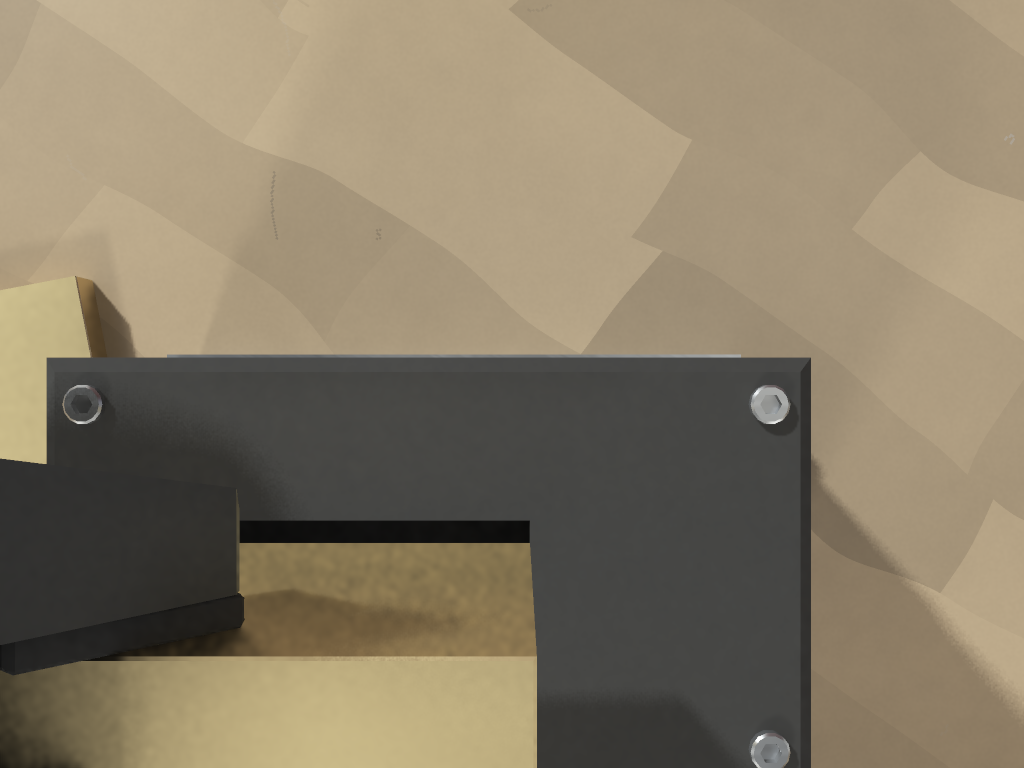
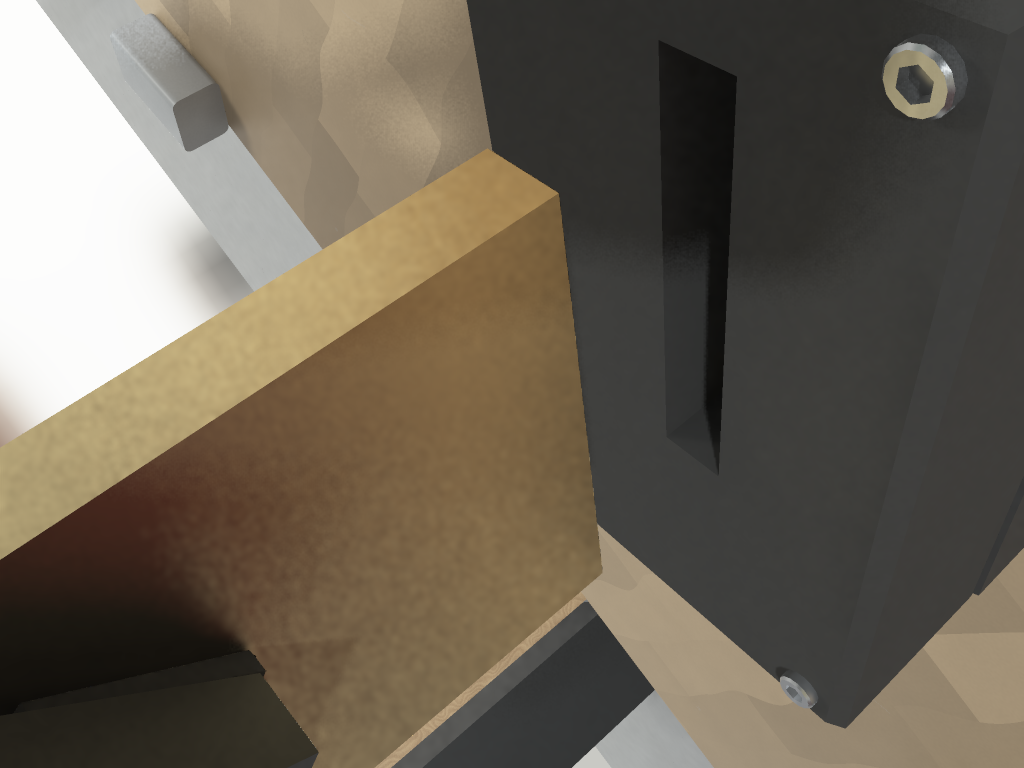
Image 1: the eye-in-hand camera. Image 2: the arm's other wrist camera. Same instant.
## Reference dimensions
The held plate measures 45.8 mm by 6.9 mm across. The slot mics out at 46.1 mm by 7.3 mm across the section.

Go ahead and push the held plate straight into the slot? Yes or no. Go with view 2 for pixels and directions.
Yes. It's lined up and straight, so push it straight in.

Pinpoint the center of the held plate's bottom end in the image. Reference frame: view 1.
(303, 577)

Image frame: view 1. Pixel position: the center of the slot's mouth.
(332, 551)

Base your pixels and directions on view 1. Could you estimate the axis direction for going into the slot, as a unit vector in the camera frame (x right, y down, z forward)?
[0.00, 0.00, 1.00]

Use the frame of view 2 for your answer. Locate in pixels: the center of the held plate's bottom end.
(557, 399)

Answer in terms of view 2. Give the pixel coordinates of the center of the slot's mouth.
(693, 296)

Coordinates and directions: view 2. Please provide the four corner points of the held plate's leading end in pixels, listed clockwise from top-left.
(489, 146), (561, 191), (604, 571), (555, 527)

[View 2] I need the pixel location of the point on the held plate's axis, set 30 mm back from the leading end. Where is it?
(238, 639)

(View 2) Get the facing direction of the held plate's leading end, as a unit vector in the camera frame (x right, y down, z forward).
[0.75, -0.55, 0.36]

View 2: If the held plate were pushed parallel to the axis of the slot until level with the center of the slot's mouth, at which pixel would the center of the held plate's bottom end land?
(693, 296)

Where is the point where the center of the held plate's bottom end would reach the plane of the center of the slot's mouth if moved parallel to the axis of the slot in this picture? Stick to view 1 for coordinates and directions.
(332, 551)

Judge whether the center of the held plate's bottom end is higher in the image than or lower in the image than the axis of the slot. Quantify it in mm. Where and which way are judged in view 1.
0.0 mm
